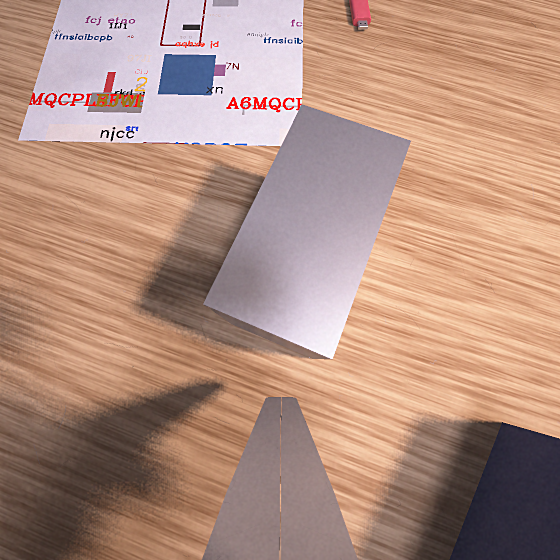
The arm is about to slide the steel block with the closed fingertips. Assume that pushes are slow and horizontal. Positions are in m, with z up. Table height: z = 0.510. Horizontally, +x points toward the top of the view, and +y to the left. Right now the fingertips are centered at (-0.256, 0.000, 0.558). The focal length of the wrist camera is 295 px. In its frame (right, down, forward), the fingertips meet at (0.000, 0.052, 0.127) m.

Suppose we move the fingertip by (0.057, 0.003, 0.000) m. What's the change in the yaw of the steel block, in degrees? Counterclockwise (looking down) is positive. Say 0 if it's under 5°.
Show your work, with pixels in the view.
The push goes from (281, 400) to (274, 273).
In the view, it goes mostly up.
The center of mass is at (308, 246). Projected to the push's height, it's at (310, 236).
The push's line passes left of the center of mass.
Pushing up, left of the center of mass, turns it clockwise.
Answer: -8

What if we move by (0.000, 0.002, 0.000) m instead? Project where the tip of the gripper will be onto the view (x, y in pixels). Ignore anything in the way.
(275, 400)

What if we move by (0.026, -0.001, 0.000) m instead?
(283, 340)

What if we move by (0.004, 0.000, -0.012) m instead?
(281, 388)

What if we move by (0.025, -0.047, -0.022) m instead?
(371, 344)

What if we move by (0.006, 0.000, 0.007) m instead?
(281, 388)

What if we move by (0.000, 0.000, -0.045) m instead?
(281, 390)

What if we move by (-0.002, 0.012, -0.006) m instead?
(253, 403)
